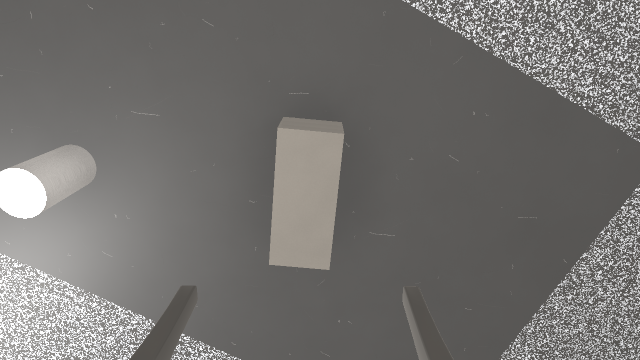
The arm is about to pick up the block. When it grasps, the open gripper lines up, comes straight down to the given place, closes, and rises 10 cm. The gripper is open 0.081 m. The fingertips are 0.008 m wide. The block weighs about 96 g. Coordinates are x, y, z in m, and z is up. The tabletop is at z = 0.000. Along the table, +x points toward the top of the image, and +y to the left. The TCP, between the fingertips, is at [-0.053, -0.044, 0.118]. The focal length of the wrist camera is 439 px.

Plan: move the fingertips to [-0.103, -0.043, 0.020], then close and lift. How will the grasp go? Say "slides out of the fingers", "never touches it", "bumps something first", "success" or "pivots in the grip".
never touches it

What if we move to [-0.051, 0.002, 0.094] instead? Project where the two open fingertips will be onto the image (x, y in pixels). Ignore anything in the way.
[110, 257] and [291, 257]

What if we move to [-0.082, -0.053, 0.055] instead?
[250, 275] and [397, 276]

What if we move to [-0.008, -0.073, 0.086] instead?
[276, 162] and [464, 162]

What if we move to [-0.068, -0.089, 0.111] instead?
[311, 316] and [506, 316]
